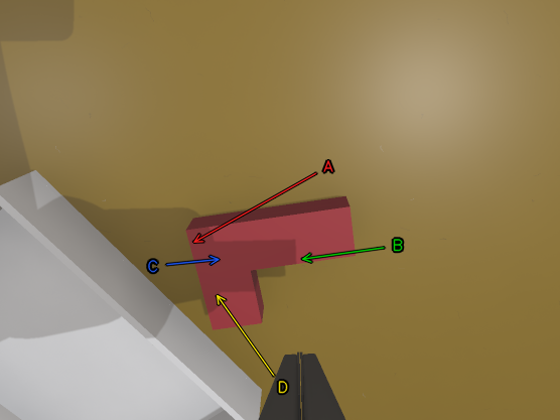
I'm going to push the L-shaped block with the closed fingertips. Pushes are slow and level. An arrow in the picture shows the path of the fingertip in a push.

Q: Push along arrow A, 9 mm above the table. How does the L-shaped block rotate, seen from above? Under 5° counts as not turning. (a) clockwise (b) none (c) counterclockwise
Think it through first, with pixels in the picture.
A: The push goes from [316, 173] to [194, 241].
In the picture, it goes mostly left.
The center of mass is at [261, 253].
The push's line passes above the center of mass.
Pushing left, above the center of mass, turns it counterclockwise.
Answer: c
